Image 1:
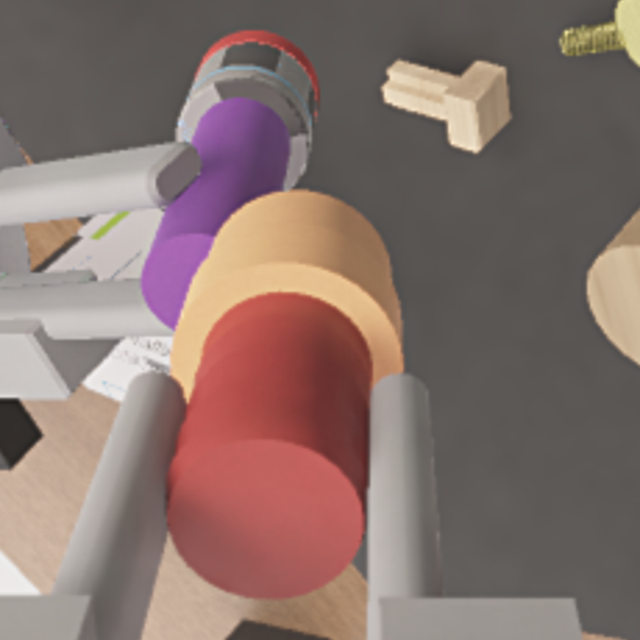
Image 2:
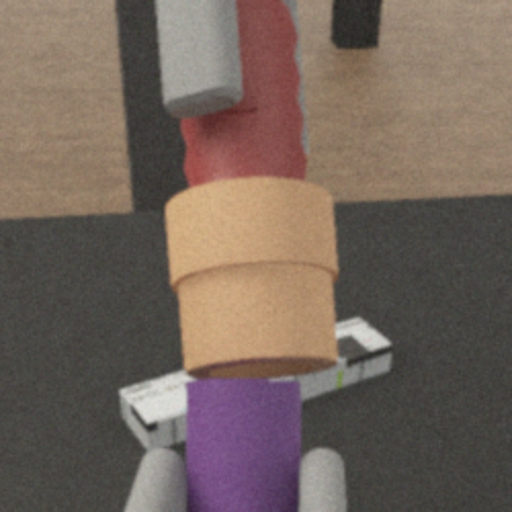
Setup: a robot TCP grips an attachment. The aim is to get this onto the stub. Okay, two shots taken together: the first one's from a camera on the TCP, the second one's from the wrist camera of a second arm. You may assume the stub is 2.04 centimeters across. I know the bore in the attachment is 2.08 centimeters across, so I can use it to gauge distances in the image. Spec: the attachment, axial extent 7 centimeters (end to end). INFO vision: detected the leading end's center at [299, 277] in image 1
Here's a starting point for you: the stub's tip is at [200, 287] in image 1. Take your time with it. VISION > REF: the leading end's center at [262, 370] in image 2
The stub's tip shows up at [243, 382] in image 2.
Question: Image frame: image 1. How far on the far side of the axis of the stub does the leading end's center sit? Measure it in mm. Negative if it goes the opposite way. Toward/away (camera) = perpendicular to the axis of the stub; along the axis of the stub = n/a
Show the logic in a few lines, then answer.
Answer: Image 1: leading end at [299, 277], stub at [200, 287]
Image 2: leading end at [262, 370], stub at [243, 382]
Let g be the gap along the axis, d the offset away from image 1's camera, and s the offset to the right in image 1
s ≈ 15.6 mm
In image 1 it looks -6.3 mm out along the axis: 0.52 g + 0.85 d - 0.06 s = -6.3
In image 2 it looks 2.5 mm out along the axis: 1.0 g + 0.04 d - 0.05 s = 2.5
Solving: g = 3.6 mm, d = -8.5 mm
So: -8.5
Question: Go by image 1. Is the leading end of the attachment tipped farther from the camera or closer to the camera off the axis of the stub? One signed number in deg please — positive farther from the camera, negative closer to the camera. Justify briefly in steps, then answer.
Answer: Leading end at [299, 277]
50 mm back along its center line: [277, 434]
If it were straight, that would be at [270, 464]
The difference has a component of 29.7 px closer to the camera
At about 6.12 px/mm, that's 29.7 / 6.12 = 4.9 mm
Its tail end leans asin(4.9 / 50) = 6° that way, so its leading end points farther from the camera
So: +6
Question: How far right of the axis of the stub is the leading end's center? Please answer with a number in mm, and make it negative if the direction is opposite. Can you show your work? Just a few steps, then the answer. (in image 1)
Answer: Leading end at [299, 277], stub at [200, 287]
Gap along the axis ≈ 3.6 mm
Pushed straight on, it lands at [301, 267]
Its miss has a component of 93.5 px right
Scale that way ≈ 6.0 px/mm
Offset = 93.5 / 6.0 = 15.6 mm
So: +15.6
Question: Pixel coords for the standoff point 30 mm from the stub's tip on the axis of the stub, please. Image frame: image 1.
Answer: [171, 387]
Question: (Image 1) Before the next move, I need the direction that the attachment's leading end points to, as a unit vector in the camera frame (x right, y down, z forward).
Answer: [-0.01, -0.49, 0.87]
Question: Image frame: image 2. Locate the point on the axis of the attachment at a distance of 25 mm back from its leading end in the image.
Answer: [252, 244]
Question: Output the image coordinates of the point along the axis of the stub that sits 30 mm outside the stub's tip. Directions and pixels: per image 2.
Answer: [243, 212]
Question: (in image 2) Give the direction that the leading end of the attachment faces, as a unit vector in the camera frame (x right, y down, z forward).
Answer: [0.08, 1.00, -0.01]
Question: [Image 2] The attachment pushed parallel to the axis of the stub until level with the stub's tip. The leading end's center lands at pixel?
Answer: [262, 388]
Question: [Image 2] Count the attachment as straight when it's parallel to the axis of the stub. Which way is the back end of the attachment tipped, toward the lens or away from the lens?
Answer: Away from the lens
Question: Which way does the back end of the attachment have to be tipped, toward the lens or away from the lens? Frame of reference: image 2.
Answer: Toward the lens
